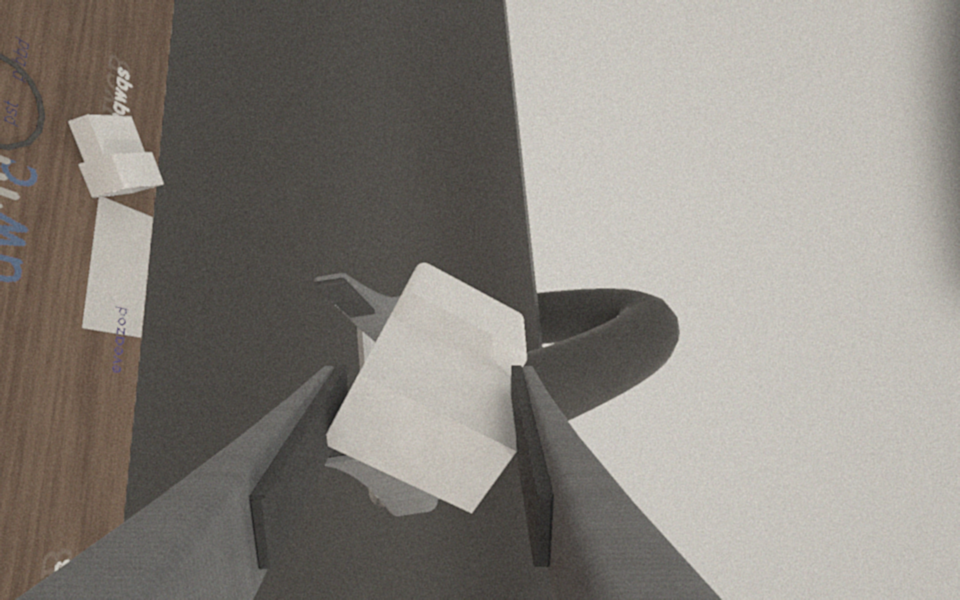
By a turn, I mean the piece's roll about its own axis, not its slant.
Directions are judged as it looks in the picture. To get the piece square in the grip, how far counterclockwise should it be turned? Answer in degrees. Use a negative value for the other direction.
29

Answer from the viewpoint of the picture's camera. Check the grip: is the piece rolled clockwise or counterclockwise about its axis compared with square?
Clockwise

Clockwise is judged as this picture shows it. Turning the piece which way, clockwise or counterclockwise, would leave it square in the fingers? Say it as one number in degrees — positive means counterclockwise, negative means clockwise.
29
